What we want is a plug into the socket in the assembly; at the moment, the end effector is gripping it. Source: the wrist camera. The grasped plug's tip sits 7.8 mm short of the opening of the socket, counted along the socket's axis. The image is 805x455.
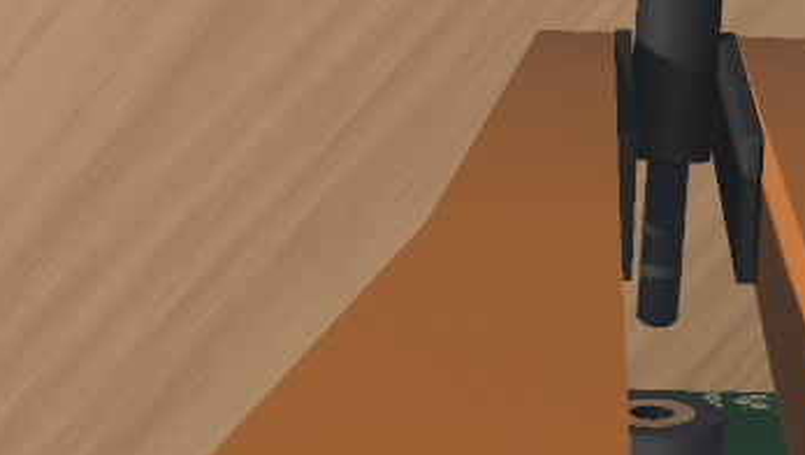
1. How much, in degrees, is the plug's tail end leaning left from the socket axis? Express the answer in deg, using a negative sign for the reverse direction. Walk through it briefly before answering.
Leading end at (656, 323)
20 mm back along its center line: (673, 84)
If it were straight, that would be at (661, 84)
The difference has a component of 12.7 px right
At about 12.28 px/mm, that's 12.7 / 12.28 = 1.0 mm
Its tail end leans asin(1.0 / 20) = 3° that way, so its leading end points left
Final answer: -3

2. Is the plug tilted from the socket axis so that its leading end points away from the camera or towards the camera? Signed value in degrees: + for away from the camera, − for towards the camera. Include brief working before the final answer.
If it were straight, the plug would be seen about 75° from end-on
It's seen about 76° from end-on
Its tail end leans 76 - 75 = 1° away from the camera, so its leading end points towards the camera
Final answer: -1
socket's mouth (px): (651, 412)
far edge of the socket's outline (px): (652, 405)
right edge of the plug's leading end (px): (671, 324)
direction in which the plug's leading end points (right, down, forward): [-0.07, 0.99, 0.11]
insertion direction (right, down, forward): [-0.01, 0.99, 0.13]
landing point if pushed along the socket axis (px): (654, 415)
